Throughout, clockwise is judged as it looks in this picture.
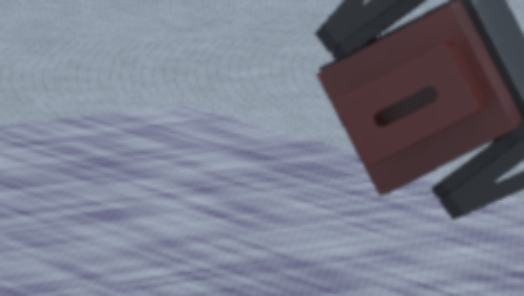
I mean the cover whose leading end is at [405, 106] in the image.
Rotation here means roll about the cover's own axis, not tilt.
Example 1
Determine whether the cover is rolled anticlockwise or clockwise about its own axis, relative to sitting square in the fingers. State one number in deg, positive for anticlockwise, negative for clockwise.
-9
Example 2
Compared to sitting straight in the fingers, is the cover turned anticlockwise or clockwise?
clockwise
